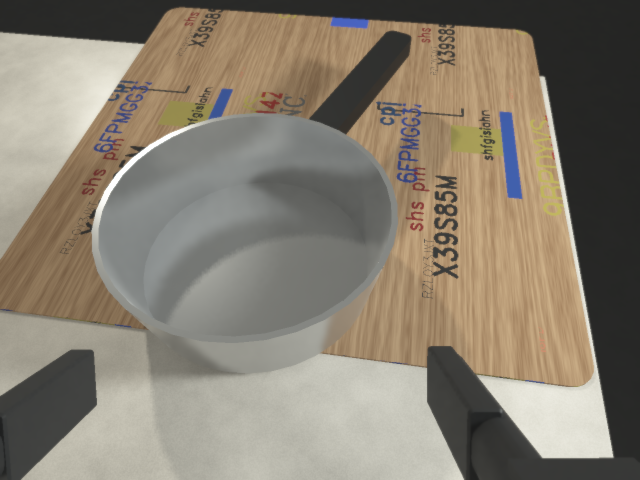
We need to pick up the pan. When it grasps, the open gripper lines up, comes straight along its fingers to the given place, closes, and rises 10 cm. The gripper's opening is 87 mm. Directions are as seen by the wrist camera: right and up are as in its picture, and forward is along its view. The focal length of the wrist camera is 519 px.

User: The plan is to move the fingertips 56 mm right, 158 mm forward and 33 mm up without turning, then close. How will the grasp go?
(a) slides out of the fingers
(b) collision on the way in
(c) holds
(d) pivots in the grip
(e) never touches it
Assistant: d
